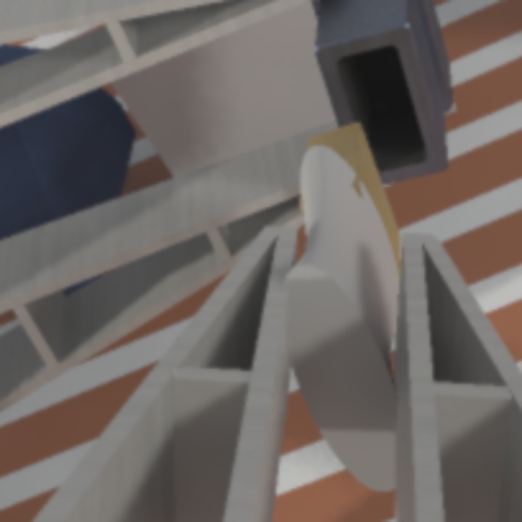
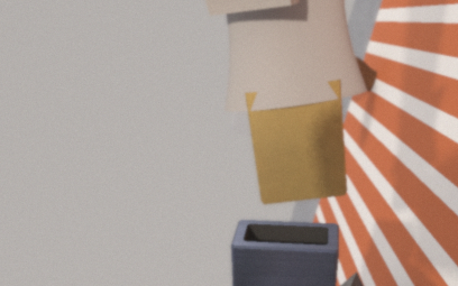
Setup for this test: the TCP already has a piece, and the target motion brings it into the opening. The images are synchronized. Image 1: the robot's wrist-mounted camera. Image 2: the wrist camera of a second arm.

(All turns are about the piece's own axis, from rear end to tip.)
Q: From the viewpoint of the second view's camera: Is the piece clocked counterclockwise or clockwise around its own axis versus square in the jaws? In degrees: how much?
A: counterclockwise, 22°
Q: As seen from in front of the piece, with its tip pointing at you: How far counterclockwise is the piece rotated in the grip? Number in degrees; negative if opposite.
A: -22
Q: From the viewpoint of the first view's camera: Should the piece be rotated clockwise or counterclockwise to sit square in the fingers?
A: clockwise
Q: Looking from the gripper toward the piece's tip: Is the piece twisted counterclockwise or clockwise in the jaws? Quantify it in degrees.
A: counterclockwise, 22°
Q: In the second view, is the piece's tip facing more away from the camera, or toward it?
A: away
